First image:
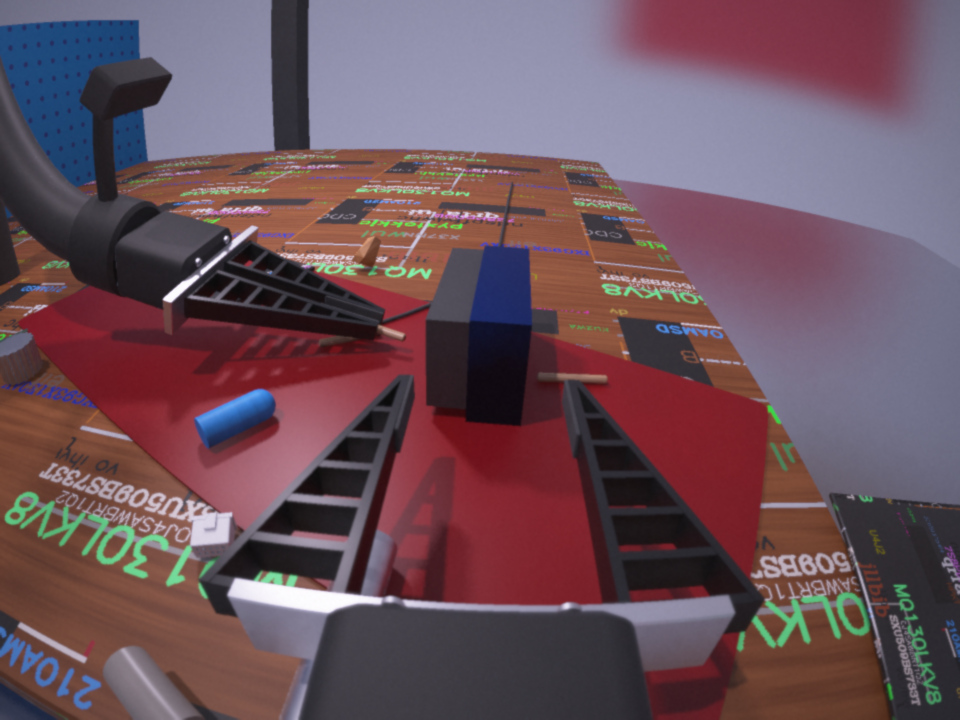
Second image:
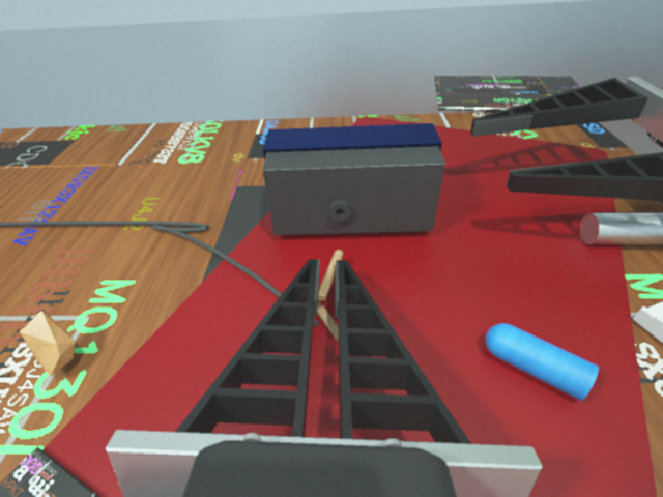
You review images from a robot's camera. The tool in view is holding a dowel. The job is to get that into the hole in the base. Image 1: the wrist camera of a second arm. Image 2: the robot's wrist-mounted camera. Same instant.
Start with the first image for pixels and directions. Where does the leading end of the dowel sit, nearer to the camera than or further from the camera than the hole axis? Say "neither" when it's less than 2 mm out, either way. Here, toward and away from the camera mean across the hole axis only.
further
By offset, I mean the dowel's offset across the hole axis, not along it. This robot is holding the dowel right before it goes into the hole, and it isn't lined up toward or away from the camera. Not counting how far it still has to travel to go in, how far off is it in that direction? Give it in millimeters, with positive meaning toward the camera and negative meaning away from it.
-8 mm
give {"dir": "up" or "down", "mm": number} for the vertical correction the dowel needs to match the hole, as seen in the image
{"dir": "up", "mm": 12}
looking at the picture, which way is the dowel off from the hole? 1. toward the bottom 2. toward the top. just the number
1
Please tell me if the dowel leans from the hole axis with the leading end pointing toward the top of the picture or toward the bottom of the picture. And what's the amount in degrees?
down, 13°
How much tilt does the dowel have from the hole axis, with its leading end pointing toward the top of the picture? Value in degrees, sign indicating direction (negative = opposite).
-13
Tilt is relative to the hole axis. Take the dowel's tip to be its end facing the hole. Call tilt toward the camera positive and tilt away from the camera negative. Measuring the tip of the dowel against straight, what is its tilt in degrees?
+9°
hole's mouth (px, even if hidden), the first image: (436, 318)
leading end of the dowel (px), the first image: (404, 338)
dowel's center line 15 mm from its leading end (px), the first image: (381, 330)
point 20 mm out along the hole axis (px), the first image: (400, 315)
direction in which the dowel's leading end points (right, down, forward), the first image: [0.93, 0.31, -0.18]
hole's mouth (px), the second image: (340, 212)
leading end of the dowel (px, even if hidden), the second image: (339, 252)
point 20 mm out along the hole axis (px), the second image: (340, 235)
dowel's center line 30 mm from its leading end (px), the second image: (325, 286)
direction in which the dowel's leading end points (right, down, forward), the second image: [0.27, -0.55, 0.79]
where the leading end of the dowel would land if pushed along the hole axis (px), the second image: (338, 232)
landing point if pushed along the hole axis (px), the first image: (436, 340)
